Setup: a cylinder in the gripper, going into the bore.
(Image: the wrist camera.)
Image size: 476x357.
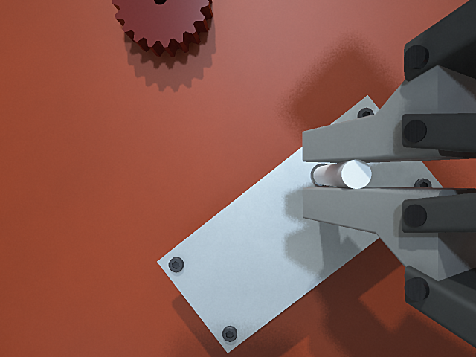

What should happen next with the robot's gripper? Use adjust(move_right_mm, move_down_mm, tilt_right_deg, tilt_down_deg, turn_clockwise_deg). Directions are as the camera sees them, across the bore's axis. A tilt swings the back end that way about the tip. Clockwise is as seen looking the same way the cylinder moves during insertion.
adjust(0.0, 0.1, 0, 0, 0)
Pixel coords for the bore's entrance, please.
(322, 175)
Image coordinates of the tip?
(322, 175)
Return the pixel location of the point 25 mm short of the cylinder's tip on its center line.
(334, 174)
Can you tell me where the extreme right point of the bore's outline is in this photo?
(333, 175)
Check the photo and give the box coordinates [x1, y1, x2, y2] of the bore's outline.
[312, 165, 333, 186]
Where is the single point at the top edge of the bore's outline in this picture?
(322, 165)
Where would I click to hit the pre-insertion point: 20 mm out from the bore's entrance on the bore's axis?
(332, 175)
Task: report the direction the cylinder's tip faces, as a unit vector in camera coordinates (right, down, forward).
[0.07, -0.01, 1.00]
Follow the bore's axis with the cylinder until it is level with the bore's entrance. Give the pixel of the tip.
(322, 175)
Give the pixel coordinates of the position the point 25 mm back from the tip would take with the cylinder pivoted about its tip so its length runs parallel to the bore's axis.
(334, 174)
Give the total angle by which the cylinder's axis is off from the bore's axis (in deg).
0°
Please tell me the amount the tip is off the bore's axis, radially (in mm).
0 mm
